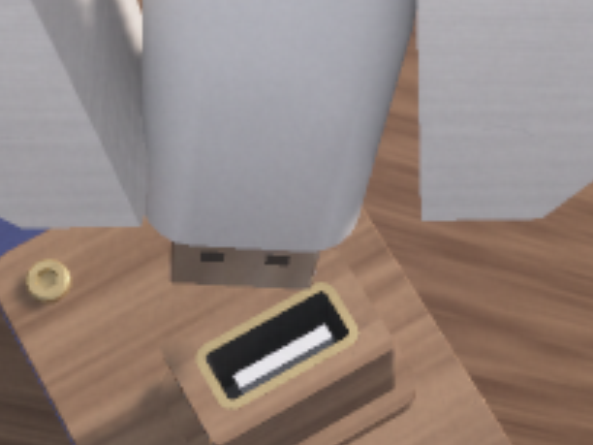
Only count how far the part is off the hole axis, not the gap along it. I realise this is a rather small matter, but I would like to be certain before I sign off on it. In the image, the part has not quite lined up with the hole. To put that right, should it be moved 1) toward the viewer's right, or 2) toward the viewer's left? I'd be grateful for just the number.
1

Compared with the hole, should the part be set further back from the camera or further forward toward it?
Further forward

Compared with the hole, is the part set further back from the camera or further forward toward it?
Further back

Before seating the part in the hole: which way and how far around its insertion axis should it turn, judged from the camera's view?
counterclockwise 30°

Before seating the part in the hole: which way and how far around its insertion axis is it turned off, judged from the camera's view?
clockwise 30°

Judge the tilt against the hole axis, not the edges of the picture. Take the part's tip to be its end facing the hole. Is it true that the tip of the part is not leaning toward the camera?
No

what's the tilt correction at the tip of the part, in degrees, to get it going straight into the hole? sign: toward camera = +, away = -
-2°

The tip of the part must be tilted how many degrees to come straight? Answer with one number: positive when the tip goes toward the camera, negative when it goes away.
-2°

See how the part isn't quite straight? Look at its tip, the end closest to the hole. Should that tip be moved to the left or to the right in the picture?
Right

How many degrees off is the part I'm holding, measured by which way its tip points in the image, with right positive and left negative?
-10°

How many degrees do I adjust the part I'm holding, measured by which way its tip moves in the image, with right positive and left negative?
10°
